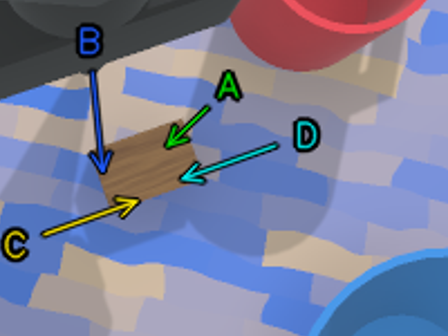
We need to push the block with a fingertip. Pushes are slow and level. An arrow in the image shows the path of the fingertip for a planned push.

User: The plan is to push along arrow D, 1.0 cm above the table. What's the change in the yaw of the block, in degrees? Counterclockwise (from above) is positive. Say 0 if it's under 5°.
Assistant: -8
